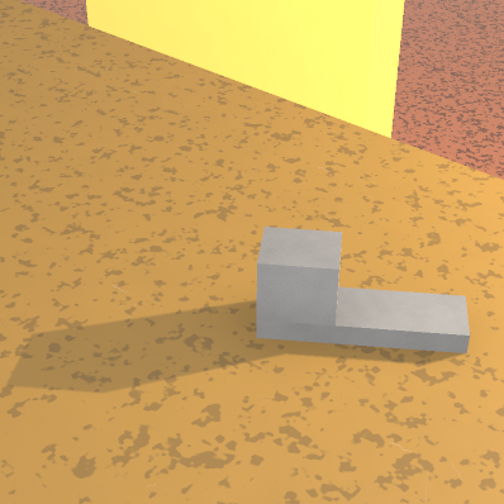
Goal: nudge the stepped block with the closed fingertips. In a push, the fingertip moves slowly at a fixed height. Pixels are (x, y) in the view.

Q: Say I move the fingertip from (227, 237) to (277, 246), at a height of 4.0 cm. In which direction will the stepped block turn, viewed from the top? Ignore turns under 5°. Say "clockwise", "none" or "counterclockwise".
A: none
